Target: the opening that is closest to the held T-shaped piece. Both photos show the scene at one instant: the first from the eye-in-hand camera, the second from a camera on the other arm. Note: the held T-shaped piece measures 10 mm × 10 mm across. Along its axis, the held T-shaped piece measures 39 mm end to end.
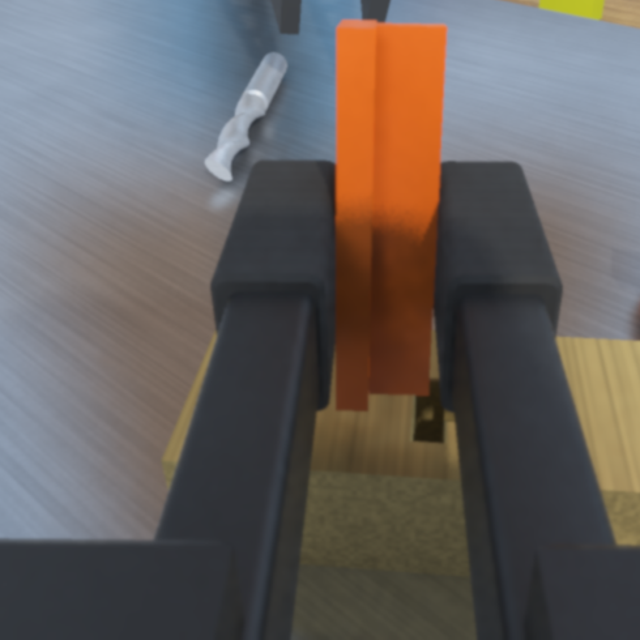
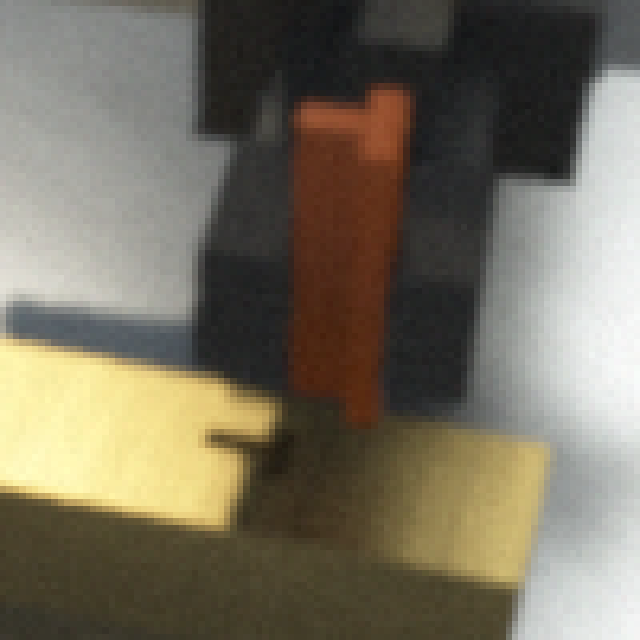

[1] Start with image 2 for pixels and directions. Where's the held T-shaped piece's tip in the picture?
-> (337, 388)
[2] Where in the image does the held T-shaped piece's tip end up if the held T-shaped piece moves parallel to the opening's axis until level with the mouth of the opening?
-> (332, 438)
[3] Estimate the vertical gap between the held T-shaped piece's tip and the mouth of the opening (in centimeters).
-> 0.7
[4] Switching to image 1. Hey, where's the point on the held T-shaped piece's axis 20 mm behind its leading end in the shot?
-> (387, 216)
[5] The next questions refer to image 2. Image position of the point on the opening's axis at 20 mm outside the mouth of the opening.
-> (261, 296)
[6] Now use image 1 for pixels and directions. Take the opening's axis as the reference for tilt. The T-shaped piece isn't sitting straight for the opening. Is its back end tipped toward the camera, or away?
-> Away
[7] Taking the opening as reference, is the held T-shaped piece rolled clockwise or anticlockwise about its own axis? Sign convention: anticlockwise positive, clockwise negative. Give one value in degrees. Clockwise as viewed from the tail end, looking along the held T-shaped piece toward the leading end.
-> 4
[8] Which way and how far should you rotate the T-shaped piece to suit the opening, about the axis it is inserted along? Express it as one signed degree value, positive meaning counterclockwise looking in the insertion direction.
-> -4°
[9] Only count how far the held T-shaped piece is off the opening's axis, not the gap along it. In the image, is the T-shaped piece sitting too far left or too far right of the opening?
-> Left
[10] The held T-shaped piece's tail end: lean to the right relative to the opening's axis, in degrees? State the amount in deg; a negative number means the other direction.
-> 0
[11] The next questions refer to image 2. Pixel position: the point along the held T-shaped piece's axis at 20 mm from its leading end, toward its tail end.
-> (343, 260)
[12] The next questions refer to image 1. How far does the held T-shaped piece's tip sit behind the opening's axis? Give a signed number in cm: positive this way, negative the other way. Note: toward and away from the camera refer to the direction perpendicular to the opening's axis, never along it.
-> -0.4
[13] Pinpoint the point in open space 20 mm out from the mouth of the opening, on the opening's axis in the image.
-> (467, 274)
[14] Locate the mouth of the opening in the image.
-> (457, 410)
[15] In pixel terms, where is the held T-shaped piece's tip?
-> (383, 387)
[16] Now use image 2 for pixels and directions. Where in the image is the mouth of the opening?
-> (250, 445)
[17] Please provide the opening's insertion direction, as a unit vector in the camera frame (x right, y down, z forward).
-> [-0.07, 0.77, 0.64]
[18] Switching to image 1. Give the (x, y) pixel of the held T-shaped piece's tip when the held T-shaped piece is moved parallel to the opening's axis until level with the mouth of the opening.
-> (383, 431)
